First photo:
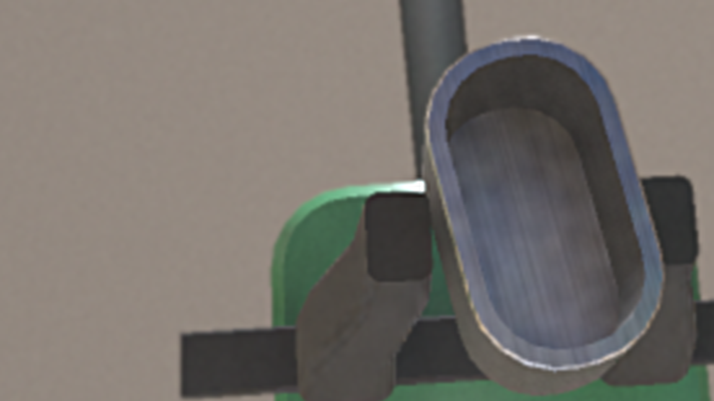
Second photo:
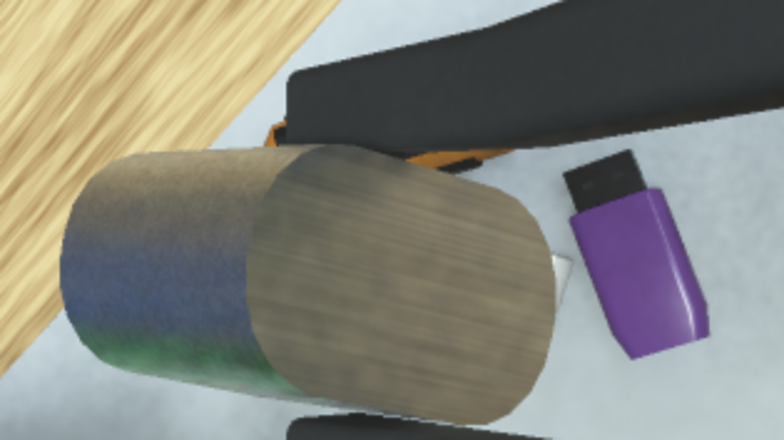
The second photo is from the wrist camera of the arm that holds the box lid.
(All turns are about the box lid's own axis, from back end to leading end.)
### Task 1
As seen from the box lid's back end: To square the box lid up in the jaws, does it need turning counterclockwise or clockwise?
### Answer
counterclockwise

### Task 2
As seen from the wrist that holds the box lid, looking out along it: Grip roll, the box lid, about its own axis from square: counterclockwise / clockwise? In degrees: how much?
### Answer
clockwise, 11°
